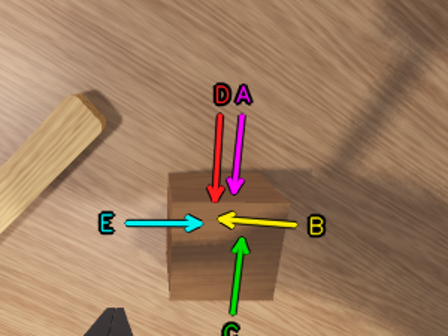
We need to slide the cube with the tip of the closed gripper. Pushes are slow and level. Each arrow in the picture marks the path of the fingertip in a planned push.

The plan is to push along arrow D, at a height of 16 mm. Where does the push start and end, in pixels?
From (220, 115) to (215, 199)

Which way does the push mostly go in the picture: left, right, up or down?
down

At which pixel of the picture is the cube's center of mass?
(217, 232)

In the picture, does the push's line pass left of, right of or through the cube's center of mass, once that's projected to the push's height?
Through it

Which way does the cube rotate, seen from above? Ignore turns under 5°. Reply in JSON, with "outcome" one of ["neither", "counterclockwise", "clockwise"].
{"outcome": "neither"}
